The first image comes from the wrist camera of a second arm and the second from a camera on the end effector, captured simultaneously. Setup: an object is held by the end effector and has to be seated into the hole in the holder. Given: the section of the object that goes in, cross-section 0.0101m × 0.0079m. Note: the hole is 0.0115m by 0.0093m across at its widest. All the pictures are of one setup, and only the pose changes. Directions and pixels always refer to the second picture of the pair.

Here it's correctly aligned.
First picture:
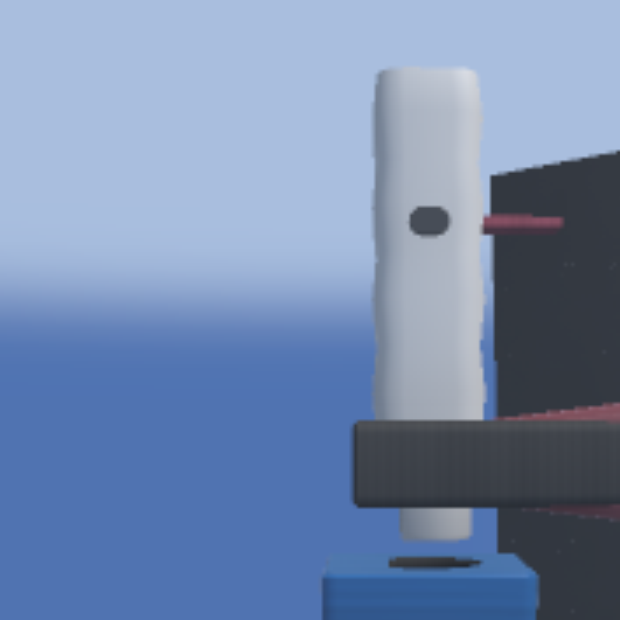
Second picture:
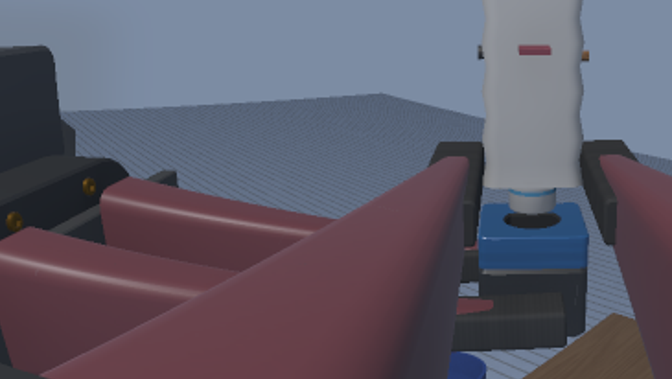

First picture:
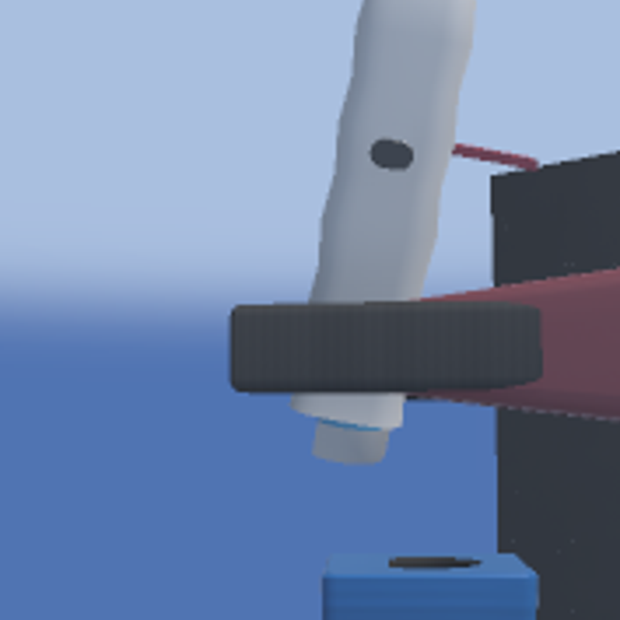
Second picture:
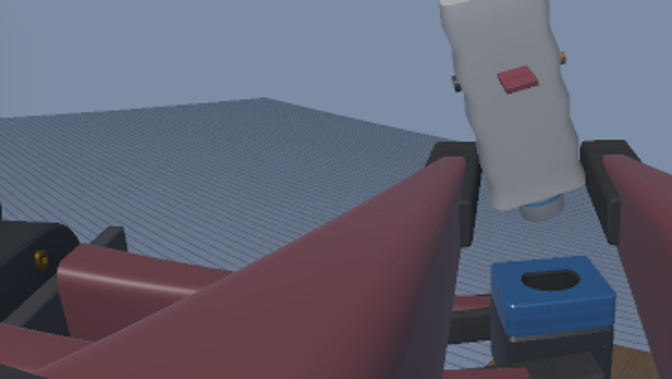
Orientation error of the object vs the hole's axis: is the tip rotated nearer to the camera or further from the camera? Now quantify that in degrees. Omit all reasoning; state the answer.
Further, 14°
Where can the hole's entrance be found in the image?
(550,278)
